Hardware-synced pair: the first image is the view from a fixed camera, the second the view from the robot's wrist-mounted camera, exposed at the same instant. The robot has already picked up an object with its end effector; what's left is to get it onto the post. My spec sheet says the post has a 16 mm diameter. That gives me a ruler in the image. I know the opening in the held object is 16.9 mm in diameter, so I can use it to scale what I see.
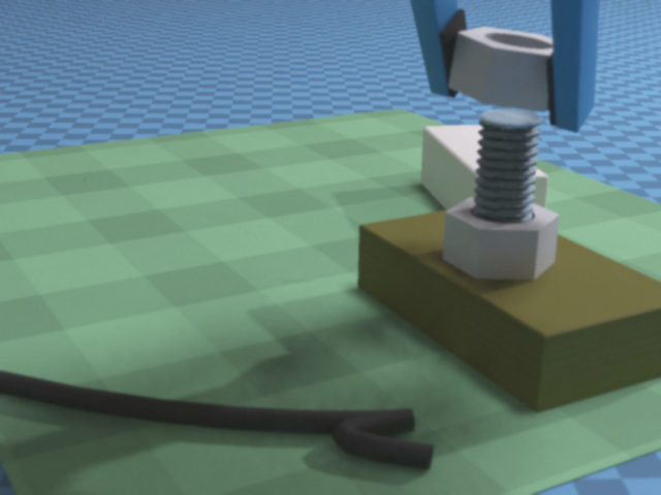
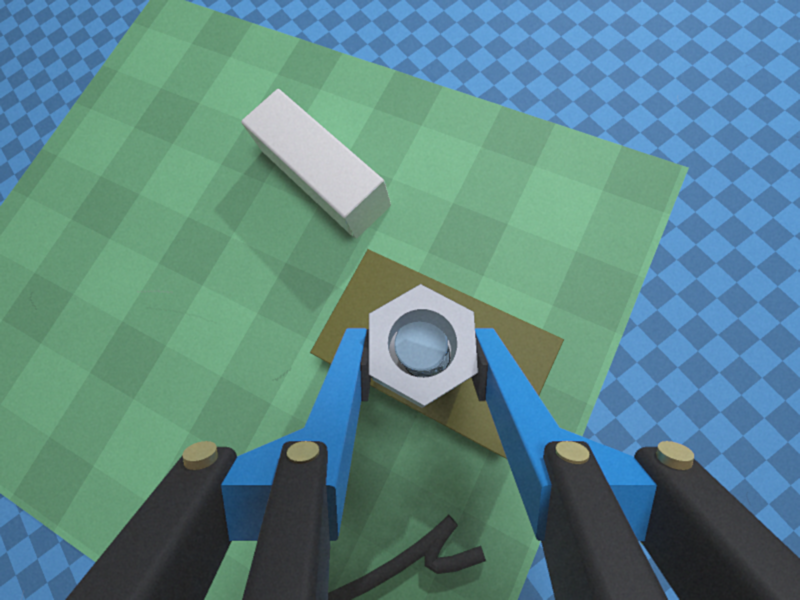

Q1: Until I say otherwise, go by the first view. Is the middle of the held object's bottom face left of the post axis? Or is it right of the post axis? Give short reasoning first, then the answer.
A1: Leading end at (507, 95), post at (510, 115)
Gap along the axis ≈ 5.8 mm
Pushed straight on, it lands at (505, 118)
Its miss has a component of 4.5 px left
Scale that way ≈ 4.05 px/mm
Offset = 4.5 / 4.05 = 1.1 mm
So: Left

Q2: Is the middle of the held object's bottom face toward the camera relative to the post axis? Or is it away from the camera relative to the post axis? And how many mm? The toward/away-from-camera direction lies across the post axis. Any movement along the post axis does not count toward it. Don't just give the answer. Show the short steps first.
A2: Leading end at (507, 95), post at (510, 115)
Gap along the axis ≈ 5.8 mm
Pushed straight on, it lands at (505, 118)
Its miss has a component of 2.8 px toward the camera
Scale that way ≈ 0.9 px/mm
Offset = 2.8 / 0.9 = 3.1 mm
So: Toward, 3.1 mm

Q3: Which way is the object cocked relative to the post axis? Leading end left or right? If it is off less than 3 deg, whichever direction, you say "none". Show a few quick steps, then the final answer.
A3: Leading end at (507, 95)
10 mm back along its center line: (515, 55)
If it were straight, that would be at (510, 54)
The difference has a component of 4.8 px right
At about 4.17 px/mm, that's 4.8 / 4.17 = 1.2 mm
Its rear end leans asin(1.2 / 10) = 7° that way, so its leading end points left
So: Left
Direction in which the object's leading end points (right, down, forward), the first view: [-0.13, 0.91, 0.39]
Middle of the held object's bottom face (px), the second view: (420, 351)
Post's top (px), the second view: (420, 343)
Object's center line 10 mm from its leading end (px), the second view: (421, 345)
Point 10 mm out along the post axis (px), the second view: (418, 337)
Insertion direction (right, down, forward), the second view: [0.12, 0.25, 0.96]
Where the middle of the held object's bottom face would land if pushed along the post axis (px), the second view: (421, 354)
